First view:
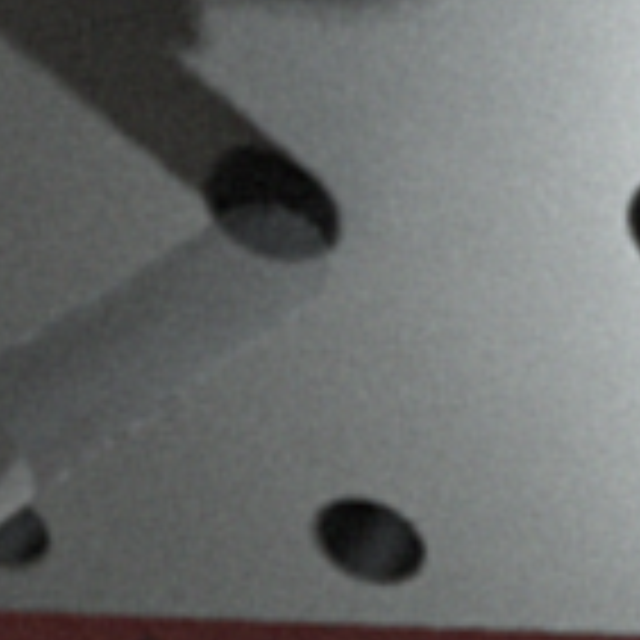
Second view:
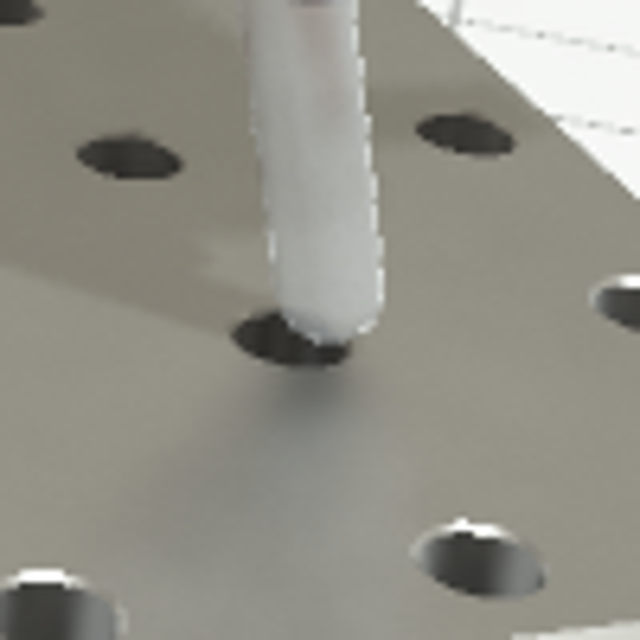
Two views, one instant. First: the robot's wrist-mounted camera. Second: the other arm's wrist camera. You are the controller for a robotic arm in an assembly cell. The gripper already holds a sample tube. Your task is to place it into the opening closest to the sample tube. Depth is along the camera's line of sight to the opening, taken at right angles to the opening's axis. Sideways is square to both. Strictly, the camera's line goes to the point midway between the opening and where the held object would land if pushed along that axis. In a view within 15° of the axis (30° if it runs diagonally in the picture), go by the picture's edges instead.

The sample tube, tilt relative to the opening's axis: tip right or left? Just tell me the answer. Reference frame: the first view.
right
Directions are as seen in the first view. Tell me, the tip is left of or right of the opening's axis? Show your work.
Tip at (303, 238), opening at (268, 205)
Gap along the axis ≈ 1.3 mm
Pushed straight in, it lands at (309, 231)
Its miss has a component of 47.9 px right
Scale that way ≈ 14.02 px/mm
Offset = 47.9 / 14.02 = 3.4 mm
=> right
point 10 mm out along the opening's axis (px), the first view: (214, 260)
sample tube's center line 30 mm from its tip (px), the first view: (23, 419)
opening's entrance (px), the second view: (290, 337)
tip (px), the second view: (334, 332)
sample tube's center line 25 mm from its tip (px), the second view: (302, 61)
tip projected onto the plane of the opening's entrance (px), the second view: (331, 347)
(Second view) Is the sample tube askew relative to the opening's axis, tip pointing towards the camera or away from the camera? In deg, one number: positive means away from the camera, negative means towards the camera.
7
